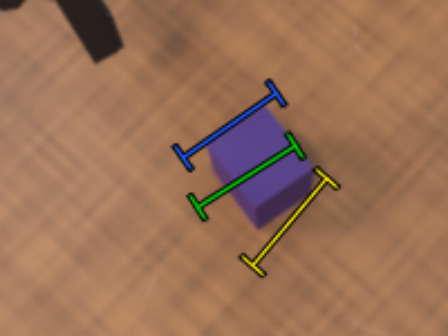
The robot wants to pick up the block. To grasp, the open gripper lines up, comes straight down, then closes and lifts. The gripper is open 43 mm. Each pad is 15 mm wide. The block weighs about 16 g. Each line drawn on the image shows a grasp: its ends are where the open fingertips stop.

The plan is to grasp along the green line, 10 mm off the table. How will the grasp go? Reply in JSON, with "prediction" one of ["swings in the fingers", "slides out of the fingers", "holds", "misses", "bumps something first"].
{"prediction": "holds"}
